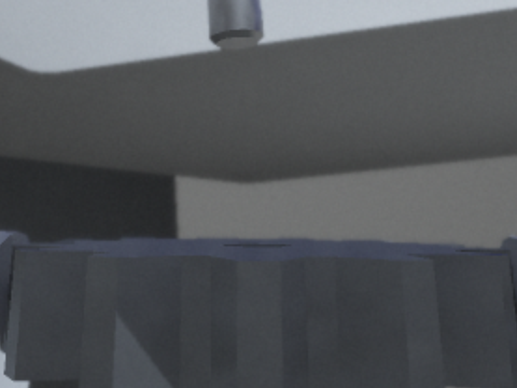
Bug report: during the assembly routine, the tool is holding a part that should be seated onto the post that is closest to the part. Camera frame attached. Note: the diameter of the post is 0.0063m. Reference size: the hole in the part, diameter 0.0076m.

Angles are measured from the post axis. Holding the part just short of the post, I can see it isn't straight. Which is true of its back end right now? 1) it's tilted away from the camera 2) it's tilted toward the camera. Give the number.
1

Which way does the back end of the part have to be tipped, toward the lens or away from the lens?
Toward the lens

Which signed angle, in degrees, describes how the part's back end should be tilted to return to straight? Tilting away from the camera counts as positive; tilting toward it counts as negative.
-2°

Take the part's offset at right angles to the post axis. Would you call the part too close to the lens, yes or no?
No

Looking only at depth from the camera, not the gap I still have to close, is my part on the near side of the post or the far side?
It's on the far side.

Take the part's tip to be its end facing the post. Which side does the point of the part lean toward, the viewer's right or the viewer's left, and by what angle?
The viewer's right, 4°
